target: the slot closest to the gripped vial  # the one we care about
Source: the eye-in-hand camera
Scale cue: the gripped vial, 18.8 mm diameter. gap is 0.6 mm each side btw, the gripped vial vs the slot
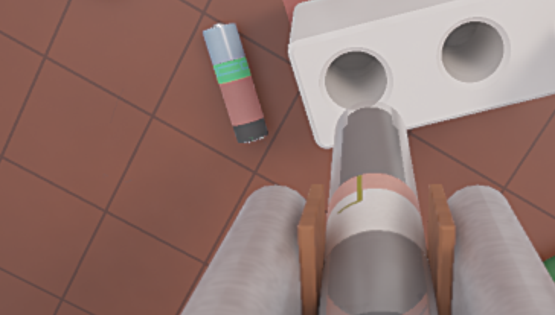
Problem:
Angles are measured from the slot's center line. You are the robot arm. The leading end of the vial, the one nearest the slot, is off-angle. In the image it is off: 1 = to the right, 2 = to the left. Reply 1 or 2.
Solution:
1

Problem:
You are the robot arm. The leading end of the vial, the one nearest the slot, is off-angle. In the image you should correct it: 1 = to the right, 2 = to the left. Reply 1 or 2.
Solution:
2

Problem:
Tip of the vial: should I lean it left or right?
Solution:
Left.

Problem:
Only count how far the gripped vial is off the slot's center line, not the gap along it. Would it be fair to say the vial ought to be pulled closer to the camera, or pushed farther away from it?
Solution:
pushed

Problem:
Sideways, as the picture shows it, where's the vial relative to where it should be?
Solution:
Too far right

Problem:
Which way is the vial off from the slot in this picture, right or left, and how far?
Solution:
Right, 2.2 mm

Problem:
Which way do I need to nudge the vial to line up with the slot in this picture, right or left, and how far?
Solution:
Left, 2.2 mm

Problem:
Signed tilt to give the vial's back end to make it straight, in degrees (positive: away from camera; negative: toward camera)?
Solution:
+4°

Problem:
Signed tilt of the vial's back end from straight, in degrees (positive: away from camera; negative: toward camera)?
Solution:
-4°
